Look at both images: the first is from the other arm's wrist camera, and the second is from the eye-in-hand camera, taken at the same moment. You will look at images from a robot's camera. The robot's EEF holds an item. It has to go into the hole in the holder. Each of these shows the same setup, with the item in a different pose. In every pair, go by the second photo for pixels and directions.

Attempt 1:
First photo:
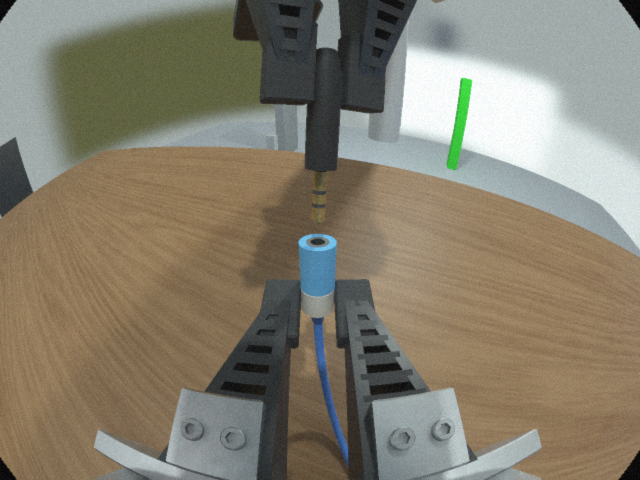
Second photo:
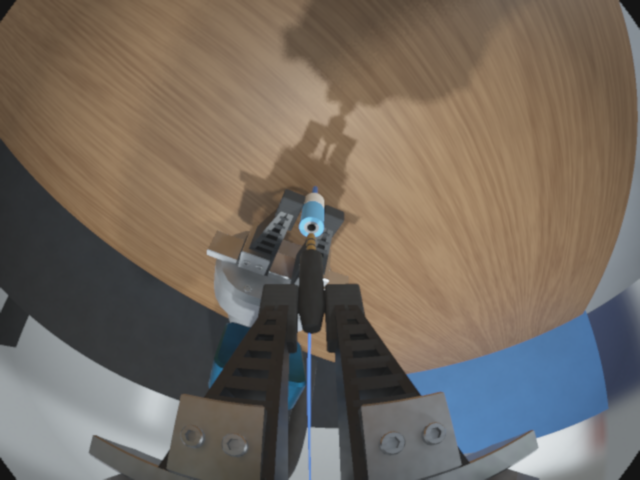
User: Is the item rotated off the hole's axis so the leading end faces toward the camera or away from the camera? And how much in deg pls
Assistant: away, 1 degree
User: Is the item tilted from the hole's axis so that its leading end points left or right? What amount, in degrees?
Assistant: left, 3 degrees
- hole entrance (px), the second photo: (311, 227)
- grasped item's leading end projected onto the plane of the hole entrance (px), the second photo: (311, 227)
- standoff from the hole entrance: 6.0 mm

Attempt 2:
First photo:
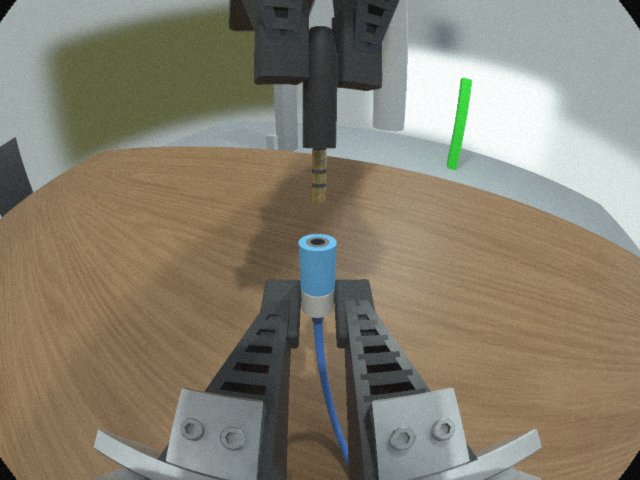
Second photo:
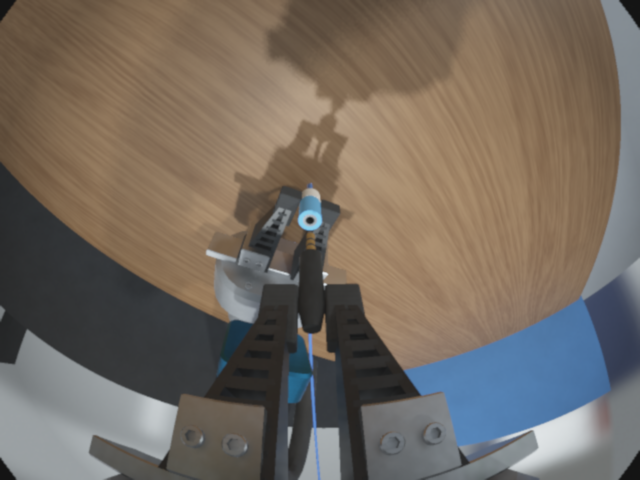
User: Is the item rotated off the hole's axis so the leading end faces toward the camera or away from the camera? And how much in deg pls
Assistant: 0 degrees
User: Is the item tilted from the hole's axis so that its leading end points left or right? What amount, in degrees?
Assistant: 0 degrees
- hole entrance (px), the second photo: (310, 220)
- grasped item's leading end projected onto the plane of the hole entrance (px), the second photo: (310, 220)
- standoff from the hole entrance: 11.4 mm
